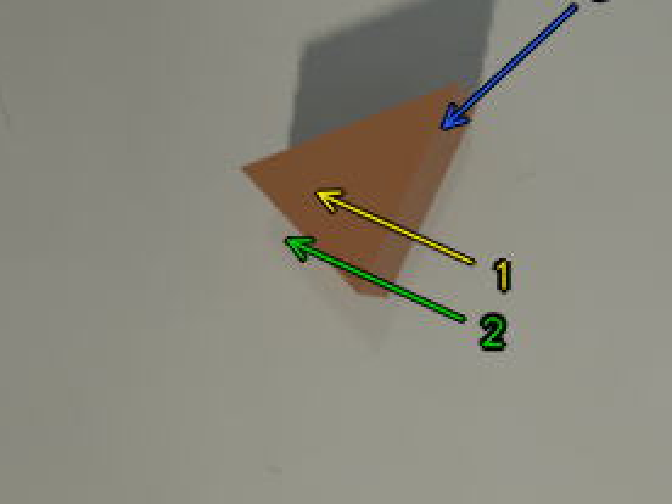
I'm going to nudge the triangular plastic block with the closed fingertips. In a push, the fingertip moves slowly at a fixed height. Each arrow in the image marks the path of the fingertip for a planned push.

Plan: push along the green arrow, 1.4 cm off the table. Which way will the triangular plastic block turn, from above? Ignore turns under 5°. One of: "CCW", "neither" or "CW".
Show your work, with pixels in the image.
The push goes from (462, 319) to (289, 241).
In the image, it goes mostly left.
The center of mass is at (368, 189).
The push's line passes below the center of mass.
Pushing left, below the center of mass, turns it clockwise.
Answer: CW
